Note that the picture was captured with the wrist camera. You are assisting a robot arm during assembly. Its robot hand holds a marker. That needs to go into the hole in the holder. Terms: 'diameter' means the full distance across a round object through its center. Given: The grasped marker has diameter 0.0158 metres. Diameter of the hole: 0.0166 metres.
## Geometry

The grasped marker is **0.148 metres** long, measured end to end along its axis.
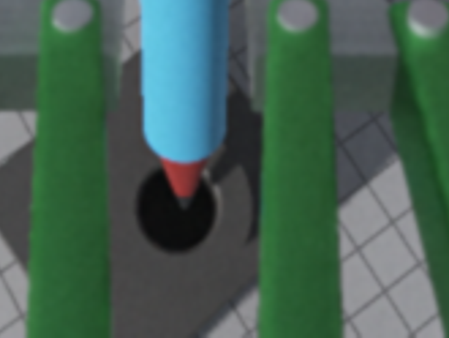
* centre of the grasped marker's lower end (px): (185, 205)
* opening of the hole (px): (178, 206)
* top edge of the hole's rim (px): (178, 163)
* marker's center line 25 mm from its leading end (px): (185, 127)
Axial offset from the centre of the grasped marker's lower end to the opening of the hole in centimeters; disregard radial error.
Unclear from nearly end-on: probably 0.00 to 1.00 cm. A side view would settle it.
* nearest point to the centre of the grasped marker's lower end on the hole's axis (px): (178, 205)
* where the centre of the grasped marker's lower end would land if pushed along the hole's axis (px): (184, 205)
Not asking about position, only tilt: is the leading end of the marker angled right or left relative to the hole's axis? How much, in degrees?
right, 1 deg
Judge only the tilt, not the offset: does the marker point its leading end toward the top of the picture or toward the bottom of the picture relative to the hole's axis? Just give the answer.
down
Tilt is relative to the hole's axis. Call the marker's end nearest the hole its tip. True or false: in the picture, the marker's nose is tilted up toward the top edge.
False
